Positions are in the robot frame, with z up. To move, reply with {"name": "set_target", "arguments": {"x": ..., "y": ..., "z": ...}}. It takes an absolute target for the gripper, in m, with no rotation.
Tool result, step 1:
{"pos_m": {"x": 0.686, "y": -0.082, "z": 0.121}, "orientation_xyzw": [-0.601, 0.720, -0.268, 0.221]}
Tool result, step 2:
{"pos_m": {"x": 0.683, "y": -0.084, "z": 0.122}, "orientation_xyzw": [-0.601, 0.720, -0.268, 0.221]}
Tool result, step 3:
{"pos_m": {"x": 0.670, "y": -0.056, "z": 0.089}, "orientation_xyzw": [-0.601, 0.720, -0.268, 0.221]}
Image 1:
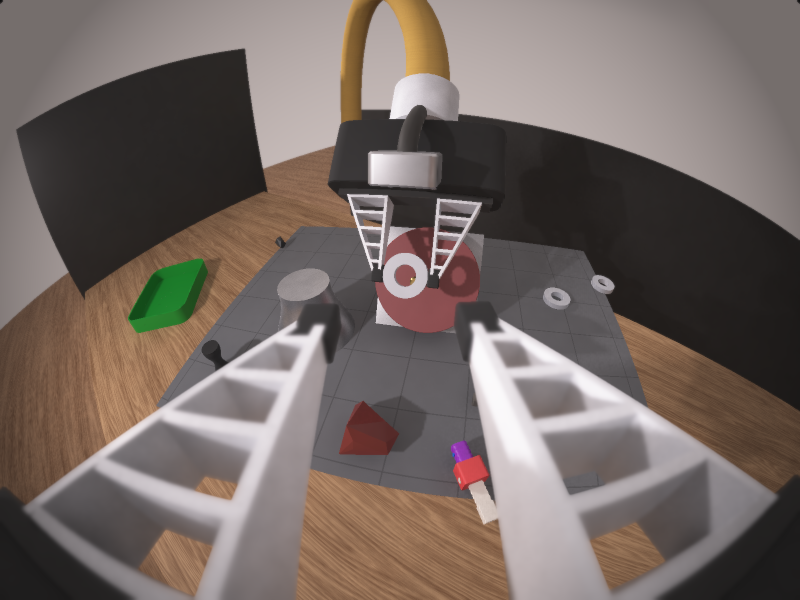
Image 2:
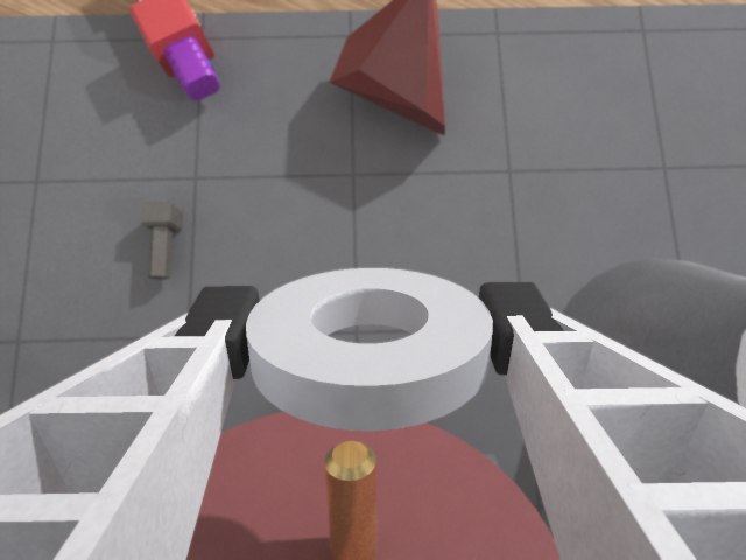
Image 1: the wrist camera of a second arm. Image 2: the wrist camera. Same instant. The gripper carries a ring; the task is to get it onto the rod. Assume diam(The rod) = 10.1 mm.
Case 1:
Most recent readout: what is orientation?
[-0.601, 0.720, -0.268, 0.221]

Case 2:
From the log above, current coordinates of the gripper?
{"x": 0.670, "y": -0.056, "z": 0.089}

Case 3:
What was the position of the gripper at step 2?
{"x": 0.683, "y": -0.084, "z": 0.122}
